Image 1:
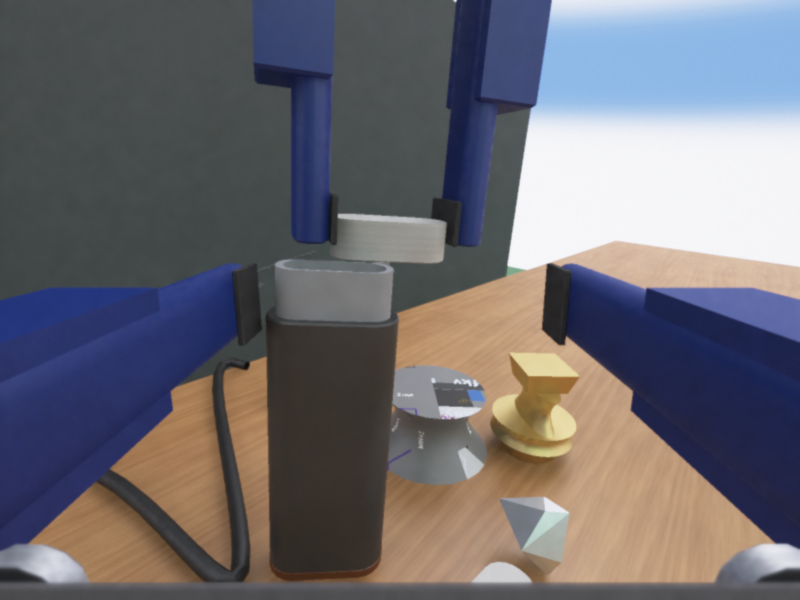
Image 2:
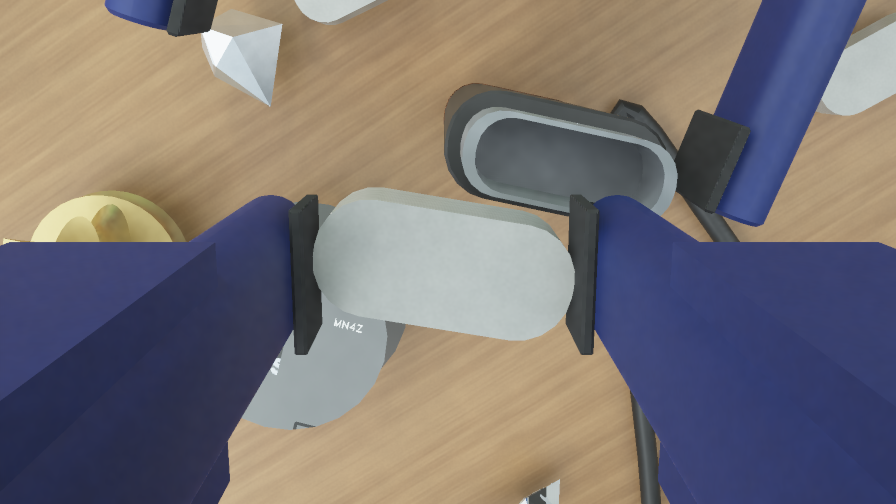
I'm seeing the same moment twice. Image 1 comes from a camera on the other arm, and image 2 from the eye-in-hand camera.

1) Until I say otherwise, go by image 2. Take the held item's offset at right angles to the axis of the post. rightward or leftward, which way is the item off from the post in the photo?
leftward
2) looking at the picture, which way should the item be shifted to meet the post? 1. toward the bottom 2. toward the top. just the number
2
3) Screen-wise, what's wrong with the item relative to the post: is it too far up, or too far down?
It's too far down on the screen.
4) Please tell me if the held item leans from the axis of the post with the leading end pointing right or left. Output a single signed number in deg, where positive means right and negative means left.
0
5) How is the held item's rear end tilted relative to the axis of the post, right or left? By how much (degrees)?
0°
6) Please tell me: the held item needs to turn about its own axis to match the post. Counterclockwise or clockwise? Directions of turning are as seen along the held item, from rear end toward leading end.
Clockwise
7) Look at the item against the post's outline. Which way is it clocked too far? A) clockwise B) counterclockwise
B
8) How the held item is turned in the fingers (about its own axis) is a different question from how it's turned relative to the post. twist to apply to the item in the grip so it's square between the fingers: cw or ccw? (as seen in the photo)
ccw
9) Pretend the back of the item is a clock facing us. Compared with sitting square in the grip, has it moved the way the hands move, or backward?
It has moved the way the hands move, 10°.
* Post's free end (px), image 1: [335, 266]
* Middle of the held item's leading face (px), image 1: [387, 256]
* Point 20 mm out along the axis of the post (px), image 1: [337, 202]
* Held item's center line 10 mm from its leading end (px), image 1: [388, 229]
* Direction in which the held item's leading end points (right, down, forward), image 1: [-0.07, 0.96, 0.27]
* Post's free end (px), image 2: [569, 169]
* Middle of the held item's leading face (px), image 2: [444, 252]
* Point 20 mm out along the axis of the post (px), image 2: [590, 184]
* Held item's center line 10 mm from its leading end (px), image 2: [444, 265]
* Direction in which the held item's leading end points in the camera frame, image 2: [0.00, -0.22, 0.98]
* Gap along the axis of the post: 0.2 mm
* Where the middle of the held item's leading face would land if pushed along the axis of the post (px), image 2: [444, 251]
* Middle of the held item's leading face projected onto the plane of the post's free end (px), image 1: [387, 257]
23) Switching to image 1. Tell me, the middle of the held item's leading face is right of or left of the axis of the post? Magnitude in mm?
17.5 mm right
